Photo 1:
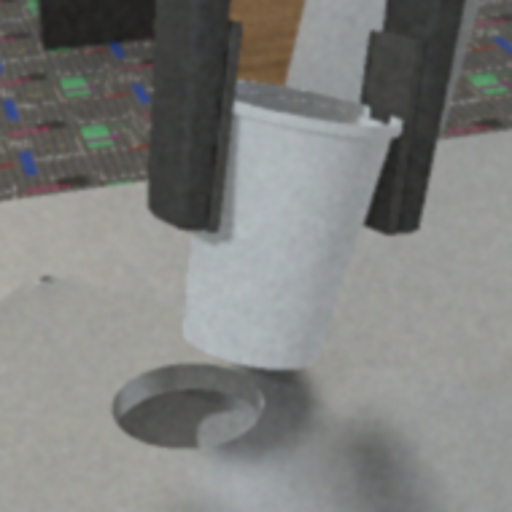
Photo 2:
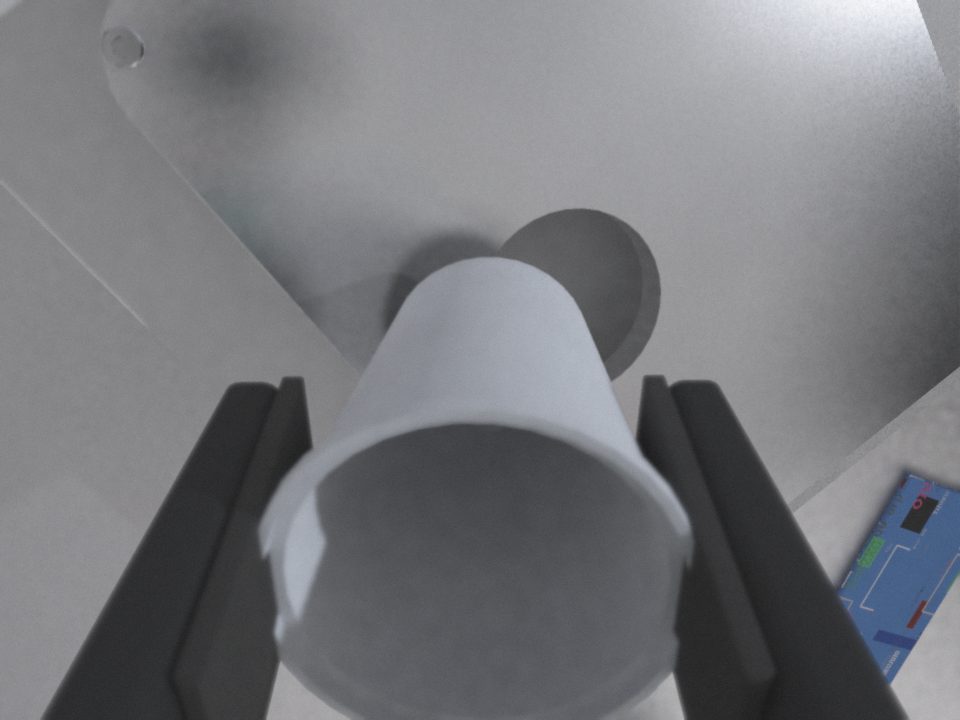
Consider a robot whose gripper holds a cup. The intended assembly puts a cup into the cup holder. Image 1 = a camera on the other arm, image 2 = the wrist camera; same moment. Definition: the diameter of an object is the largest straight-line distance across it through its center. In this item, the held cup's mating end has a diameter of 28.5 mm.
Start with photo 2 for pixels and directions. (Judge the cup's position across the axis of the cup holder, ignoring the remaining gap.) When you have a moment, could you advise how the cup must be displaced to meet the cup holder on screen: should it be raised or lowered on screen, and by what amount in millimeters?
Raised, 2.9 mm
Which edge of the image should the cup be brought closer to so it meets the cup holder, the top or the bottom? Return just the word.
top
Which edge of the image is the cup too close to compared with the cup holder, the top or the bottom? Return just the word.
bottom
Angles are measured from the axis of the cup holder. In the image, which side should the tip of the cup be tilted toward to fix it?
Left
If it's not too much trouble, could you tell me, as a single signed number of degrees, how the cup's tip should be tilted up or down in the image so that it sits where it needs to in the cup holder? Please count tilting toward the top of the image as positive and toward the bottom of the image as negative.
-8°
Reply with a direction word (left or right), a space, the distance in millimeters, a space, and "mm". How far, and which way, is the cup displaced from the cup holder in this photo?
left 15.8 mm
